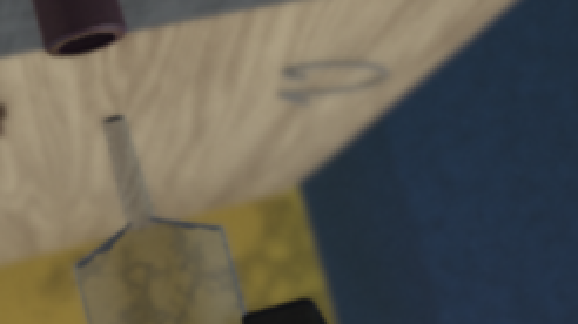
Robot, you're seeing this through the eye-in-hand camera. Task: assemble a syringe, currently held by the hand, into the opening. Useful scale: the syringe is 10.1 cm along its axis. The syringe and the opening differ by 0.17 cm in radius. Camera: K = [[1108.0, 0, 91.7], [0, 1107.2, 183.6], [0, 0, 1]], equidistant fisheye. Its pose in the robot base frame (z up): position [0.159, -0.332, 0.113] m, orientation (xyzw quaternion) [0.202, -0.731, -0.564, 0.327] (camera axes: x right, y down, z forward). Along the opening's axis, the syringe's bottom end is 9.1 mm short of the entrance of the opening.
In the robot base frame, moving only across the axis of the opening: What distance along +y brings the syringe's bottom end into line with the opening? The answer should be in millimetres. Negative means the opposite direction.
-0.3
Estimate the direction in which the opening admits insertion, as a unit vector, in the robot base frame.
[0.00, 0.00, -1.00]
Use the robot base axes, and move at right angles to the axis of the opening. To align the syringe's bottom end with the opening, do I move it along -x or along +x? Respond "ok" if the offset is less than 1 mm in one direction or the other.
+x
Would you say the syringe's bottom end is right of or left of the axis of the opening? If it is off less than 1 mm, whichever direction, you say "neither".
neither
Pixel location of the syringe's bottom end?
[113, 118]
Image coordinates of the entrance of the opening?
[86, 43]
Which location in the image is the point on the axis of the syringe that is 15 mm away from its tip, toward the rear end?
[147, 244]
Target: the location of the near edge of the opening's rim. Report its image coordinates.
[84, 35]
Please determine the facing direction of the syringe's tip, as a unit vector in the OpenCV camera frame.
[-0.25, -0.96, 0.15]
